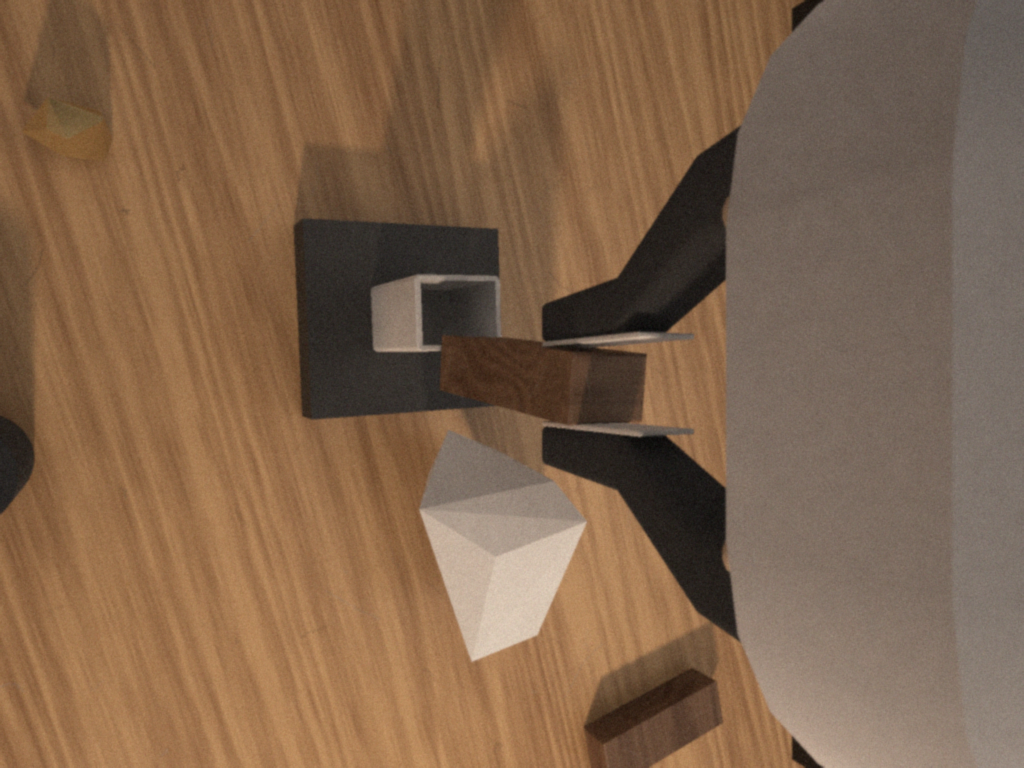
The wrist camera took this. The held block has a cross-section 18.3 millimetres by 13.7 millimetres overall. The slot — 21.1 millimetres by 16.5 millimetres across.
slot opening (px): [459, 312]
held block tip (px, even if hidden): [472, 362]
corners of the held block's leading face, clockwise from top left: [443, 337], [502, 339], [499, 387], [440, 387]
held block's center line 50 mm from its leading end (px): [592, 385]
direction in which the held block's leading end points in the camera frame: [-0.52, -0.11, 0.85]
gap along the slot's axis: 3 mm
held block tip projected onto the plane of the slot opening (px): [466, 362]
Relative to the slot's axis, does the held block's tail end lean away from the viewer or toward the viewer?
away
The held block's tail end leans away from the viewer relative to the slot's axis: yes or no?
yes
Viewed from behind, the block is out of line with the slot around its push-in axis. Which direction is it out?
Clockwise
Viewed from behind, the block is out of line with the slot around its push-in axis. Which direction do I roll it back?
Counterclockwise
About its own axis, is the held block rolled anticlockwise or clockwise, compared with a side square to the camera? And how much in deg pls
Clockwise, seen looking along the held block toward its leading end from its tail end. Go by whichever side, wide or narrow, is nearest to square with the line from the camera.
anticlockwise, 9 degrees
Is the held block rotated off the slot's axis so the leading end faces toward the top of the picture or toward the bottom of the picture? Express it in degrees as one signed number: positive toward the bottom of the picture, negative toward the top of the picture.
-5
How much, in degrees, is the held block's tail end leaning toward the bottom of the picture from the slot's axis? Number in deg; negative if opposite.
+5
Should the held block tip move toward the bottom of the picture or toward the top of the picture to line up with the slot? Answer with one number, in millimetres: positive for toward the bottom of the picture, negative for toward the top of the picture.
-13
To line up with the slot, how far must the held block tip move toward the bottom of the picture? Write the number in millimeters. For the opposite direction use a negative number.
-13
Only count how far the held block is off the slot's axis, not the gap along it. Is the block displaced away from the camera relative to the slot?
Yes
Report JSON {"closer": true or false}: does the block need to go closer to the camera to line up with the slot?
{"closer": true}
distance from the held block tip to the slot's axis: 13 mm
